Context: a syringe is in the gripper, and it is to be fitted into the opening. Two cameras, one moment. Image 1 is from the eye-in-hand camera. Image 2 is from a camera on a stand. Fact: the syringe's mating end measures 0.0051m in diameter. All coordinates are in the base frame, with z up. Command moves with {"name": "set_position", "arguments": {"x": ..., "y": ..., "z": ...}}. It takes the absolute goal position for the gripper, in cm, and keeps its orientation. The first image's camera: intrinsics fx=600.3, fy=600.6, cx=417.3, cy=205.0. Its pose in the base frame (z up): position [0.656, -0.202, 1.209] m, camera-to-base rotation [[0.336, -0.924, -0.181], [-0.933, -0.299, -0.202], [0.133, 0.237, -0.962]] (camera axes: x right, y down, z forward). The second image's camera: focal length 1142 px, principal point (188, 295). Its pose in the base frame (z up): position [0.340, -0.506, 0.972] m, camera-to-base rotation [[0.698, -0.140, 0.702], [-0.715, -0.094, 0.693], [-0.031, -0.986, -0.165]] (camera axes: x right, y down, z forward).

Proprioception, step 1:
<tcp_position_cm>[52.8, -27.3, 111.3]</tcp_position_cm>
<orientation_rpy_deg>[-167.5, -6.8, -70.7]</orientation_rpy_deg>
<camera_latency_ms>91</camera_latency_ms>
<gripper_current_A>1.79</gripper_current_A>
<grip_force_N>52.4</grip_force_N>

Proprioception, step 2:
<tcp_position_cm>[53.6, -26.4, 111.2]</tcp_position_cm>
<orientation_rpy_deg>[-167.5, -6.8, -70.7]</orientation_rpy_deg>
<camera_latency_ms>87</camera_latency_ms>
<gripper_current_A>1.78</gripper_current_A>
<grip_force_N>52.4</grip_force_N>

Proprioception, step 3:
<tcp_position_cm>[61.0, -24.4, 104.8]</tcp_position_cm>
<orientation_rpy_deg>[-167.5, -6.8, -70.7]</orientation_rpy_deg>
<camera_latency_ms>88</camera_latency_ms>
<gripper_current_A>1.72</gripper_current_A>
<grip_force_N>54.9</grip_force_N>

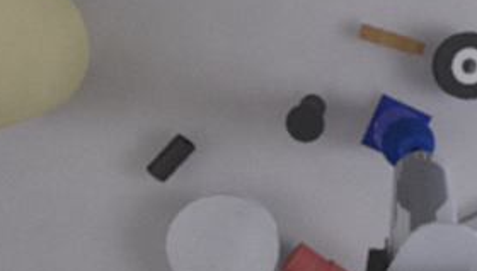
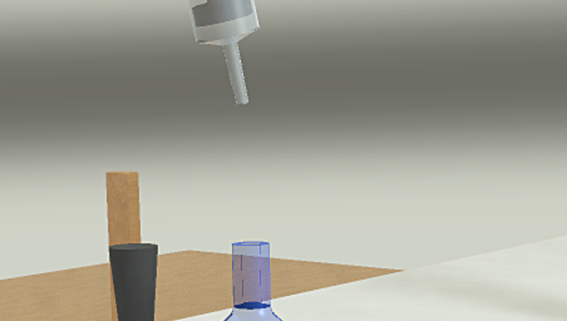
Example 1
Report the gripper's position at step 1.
[52.8, -27.3, 111.3]
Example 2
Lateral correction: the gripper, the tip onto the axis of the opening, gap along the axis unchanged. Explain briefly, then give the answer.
Now at [61.0, -24.4, 104.8]
Move by [-0.5, -0.6, 0.0]
x: 61.0 - 0.5 = 60.5
y: -24.4 - 0.6 = -25.0
z: 104.8 + 0.0 = 104.8
=> {"name": "set_position", "arguments": {"x": 60.5, "y": -25.0, "z": 104.8}}
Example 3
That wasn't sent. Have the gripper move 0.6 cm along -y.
{"name": "set_position", "arguments": {"x": 61.0, "y": -25.0, "z": 104.8}}
